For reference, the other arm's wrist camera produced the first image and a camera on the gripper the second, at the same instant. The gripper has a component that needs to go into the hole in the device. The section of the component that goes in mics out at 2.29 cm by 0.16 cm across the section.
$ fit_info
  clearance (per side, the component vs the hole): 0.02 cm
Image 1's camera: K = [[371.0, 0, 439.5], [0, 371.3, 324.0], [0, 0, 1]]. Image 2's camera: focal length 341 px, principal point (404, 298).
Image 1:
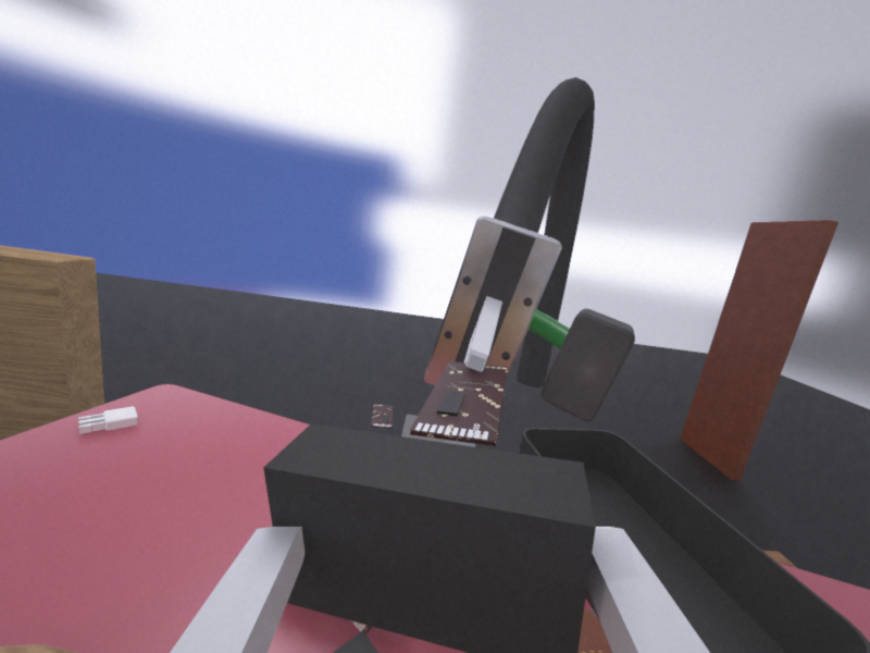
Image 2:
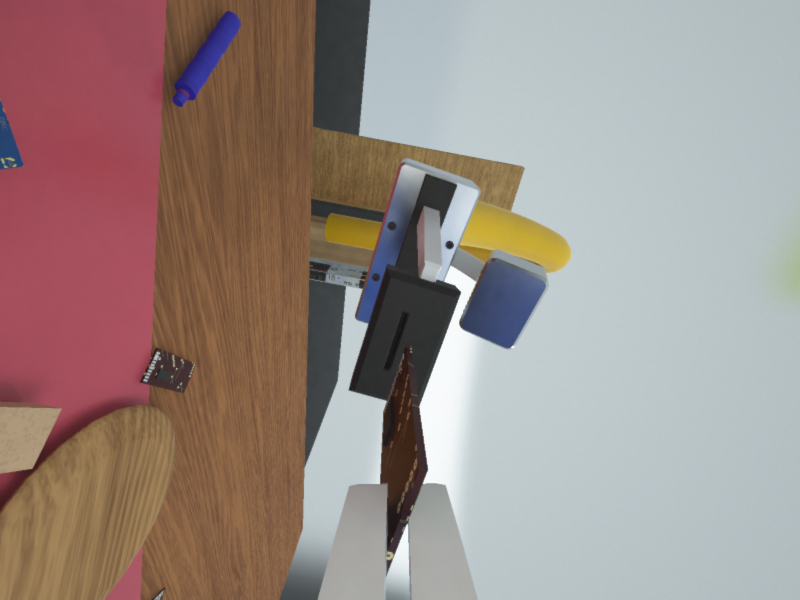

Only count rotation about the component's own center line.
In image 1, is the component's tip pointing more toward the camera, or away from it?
Toward
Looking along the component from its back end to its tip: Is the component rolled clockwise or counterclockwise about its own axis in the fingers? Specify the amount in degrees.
Clockwise, 17.7°
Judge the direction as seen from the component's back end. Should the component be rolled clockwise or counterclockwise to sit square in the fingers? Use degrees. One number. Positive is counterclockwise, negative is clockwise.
17.7
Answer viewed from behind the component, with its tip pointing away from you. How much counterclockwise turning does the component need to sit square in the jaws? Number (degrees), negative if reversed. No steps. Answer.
17.7
